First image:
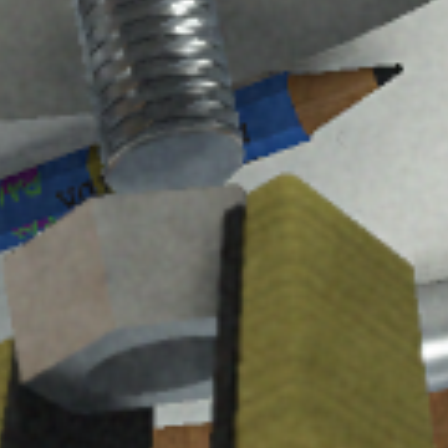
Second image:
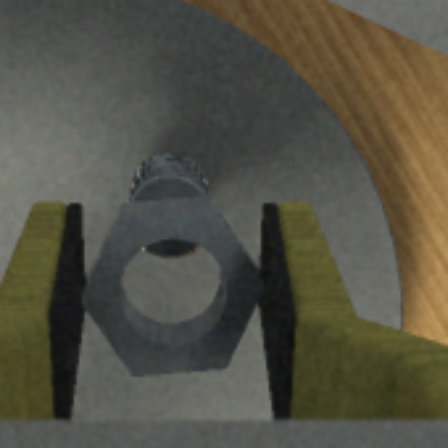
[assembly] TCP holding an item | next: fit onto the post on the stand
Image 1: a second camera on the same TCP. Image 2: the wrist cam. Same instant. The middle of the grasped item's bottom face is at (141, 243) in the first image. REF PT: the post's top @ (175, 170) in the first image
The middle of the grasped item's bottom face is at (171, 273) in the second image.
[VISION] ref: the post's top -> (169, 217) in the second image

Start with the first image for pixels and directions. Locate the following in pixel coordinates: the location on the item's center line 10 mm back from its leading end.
(165, 364)

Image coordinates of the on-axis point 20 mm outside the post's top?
(219, 397)

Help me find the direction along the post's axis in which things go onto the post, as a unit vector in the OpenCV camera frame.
[-0.16, -0.93, 0.32]

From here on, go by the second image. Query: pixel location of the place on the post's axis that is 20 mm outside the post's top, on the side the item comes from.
(169, 253)

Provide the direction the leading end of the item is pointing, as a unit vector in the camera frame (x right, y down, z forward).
[-0.02, -0.01, 1.00]

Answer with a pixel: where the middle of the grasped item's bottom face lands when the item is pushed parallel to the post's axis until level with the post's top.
(171, 258)

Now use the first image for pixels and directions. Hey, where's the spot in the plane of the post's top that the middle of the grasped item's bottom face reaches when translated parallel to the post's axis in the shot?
(125, 155)

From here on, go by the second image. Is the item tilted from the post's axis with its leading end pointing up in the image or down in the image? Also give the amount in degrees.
Down, 2.9°

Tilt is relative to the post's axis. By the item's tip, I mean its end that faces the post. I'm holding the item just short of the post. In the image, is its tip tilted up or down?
Down

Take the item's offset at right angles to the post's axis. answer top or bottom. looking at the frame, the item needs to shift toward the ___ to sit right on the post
top

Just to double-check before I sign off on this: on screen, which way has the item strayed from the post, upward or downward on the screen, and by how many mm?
Downward, 6 mm

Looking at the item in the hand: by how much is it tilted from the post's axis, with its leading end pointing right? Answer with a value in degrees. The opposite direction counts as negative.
-1.4

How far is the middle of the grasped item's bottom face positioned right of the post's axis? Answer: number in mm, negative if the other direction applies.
0
